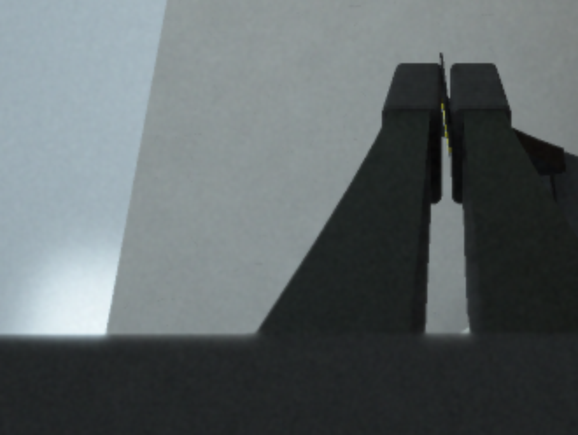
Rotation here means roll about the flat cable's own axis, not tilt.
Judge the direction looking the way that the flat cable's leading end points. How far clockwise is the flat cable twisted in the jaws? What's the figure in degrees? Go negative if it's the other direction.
-7
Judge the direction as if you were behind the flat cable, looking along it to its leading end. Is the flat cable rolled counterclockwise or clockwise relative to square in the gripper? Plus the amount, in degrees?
Counterclockwise, 7°
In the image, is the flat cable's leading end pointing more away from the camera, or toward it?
Away
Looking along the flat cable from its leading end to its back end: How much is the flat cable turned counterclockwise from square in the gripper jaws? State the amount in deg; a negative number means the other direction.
-7
